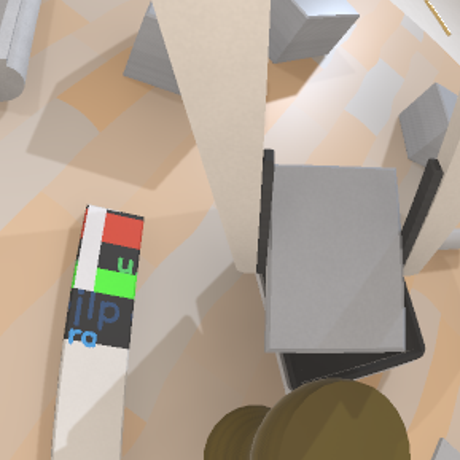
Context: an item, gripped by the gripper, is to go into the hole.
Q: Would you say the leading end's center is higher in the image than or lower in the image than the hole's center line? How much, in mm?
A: higher, 2.6 mm
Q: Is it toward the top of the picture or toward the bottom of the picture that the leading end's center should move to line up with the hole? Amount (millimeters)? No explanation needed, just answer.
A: down, 2.6 mm
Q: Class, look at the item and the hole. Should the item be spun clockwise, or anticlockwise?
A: anticlockwise
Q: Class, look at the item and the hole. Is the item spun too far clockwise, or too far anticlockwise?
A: clockwise
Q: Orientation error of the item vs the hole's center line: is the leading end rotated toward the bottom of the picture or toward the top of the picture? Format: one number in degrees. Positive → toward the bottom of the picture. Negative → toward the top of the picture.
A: -4.4
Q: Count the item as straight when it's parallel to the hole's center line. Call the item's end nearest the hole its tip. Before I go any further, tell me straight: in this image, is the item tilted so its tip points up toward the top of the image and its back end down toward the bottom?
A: Yes
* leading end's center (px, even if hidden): (318, 278)
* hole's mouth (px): (338, 288)
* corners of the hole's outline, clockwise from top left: (260, 228), (368, 202), (416, 348), (301, 383)
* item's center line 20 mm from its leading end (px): (329, 264)
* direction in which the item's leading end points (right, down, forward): [0.05, 0.26, 0.96]
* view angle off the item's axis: 12.2 degrees
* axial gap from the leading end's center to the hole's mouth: 1.7 mm
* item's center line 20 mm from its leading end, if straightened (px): (329, 258)
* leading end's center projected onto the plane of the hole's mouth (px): (318, 279)
